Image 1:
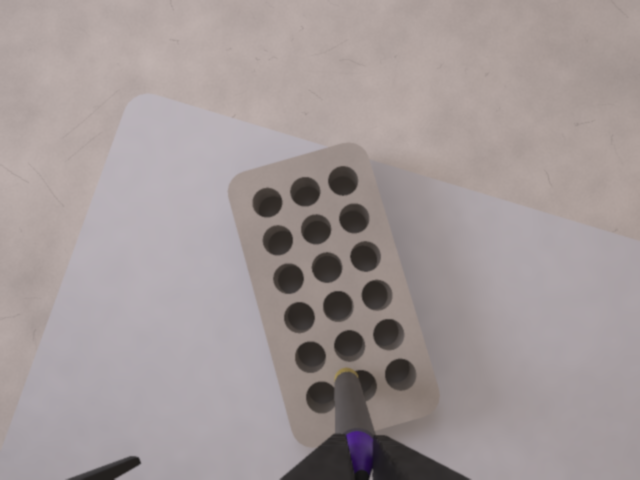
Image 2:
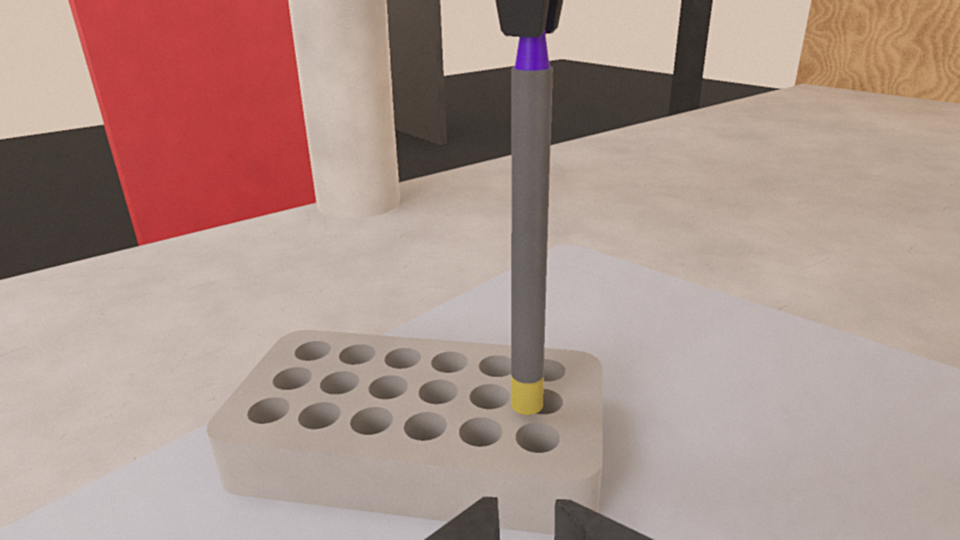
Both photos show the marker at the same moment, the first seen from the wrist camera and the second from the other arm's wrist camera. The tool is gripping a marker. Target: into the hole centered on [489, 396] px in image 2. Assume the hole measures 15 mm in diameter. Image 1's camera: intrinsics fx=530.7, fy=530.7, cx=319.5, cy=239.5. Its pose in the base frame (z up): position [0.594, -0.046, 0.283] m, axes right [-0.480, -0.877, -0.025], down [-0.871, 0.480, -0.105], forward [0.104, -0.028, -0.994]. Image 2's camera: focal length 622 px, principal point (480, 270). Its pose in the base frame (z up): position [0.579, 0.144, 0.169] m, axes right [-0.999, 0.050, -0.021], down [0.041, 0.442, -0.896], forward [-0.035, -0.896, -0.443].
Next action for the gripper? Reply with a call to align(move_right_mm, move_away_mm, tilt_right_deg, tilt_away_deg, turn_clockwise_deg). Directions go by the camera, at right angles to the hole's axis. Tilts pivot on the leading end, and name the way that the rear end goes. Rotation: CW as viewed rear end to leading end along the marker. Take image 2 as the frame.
align(-13.5, 7.7, 0, 0, 0)
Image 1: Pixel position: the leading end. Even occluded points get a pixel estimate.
(346, 379)
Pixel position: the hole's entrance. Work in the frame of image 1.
(349, 345)
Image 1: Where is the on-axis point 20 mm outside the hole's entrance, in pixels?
(350, 350)
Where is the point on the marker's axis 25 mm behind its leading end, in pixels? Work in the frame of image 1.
(347, 388)
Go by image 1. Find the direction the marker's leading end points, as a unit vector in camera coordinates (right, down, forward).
[0.03, 0.10, 0.99]
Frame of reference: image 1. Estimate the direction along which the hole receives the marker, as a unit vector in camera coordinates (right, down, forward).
[0.03, 0.10, 0.99]
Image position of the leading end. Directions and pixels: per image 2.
(526, 406)
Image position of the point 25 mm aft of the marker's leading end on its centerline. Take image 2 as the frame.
(527, 347)
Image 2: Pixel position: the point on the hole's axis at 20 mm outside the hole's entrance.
(488, 351)
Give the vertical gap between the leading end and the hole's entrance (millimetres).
1.5 mm
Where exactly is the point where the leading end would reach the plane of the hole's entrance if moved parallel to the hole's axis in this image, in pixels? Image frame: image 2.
(526, 410)
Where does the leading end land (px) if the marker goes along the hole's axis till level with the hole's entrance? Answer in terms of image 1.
(346, 378)
